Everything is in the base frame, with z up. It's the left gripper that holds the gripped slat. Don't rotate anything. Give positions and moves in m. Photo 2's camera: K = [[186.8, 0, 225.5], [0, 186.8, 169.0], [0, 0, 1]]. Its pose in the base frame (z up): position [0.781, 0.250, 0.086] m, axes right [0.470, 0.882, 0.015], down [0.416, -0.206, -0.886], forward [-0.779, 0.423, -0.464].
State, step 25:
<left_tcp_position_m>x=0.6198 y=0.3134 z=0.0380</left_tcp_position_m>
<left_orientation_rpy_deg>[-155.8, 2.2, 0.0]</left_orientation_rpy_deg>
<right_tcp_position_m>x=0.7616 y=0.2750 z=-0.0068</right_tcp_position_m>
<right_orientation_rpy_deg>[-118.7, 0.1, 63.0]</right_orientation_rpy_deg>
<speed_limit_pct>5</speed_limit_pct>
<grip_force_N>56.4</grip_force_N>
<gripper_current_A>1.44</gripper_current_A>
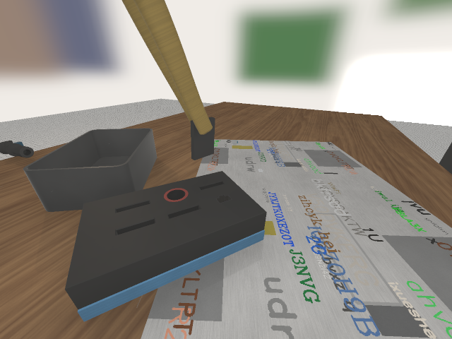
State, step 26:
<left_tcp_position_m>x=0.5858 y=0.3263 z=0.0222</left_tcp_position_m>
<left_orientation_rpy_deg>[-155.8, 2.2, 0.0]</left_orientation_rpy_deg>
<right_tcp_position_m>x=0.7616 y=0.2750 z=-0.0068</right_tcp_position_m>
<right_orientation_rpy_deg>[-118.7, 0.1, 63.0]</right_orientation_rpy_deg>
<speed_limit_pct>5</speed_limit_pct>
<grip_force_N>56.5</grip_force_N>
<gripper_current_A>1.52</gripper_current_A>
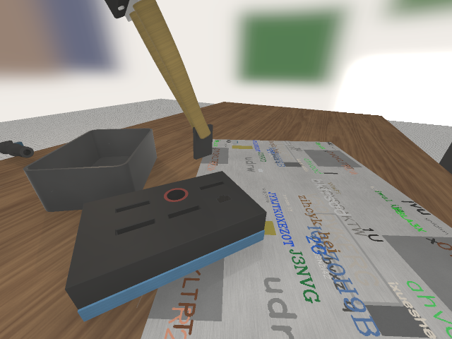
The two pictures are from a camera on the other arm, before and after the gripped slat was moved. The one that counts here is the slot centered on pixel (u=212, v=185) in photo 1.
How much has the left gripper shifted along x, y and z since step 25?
x=-0.0340 y=0.0129 z=-0.0158

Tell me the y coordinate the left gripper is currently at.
0.3263 m

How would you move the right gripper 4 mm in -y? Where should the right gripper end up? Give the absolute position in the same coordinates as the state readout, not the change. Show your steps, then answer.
Now at x=0.7616 y=0.2750 z=-0.0068
Move by x=0.0000 y=-0.0040 z=0.0000
x: 0.7616 + 0.0000 = 0.7616
y: 0.2750 - 0.0040 = 0.2710
z: -0.0068 + 0.0000 = -0.0068
=> x=0.7616 y=0.2710 z=-0.0068
